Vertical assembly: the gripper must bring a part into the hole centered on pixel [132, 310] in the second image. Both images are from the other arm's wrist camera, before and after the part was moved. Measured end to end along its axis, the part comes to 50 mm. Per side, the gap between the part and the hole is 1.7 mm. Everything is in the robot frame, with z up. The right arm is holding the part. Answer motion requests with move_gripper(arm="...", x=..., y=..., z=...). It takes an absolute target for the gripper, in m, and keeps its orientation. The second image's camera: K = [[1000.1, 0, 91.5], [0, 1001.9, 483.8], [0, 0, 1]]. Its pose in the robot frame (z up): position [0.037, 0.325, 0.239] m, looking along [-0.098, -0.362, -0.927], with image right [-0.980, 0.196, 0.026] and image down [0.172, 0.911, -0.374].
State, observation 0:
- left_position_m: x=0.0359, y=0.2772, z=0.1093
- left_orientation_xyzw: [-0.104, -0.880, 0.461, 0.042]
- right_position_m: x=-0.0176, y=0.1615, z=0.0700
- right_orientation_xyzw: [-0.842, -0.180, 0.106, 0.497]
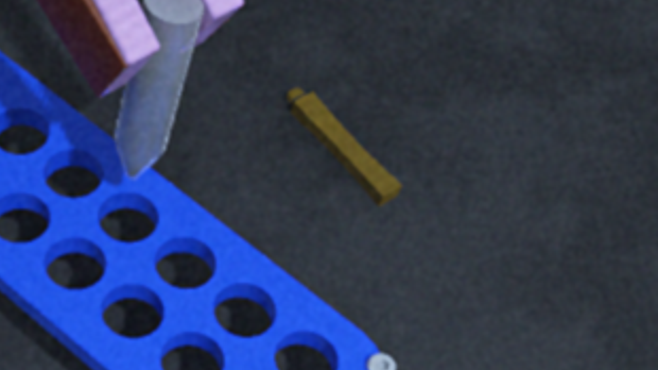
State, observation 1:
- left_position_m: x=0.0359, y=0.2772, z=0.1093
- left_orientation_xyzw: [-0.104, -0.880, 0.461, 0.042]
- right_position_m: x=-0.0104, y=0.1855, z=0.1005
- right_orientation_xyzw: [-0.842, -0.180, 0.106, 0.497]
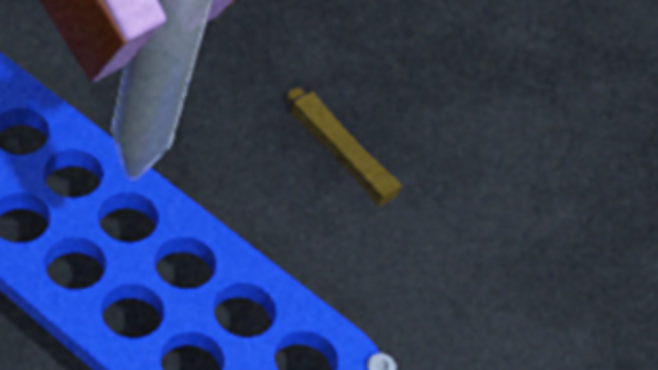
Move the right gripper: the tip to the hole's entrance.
move_gripper(arm="right", x=-0.0111, y=0.1953, z=0.0608)
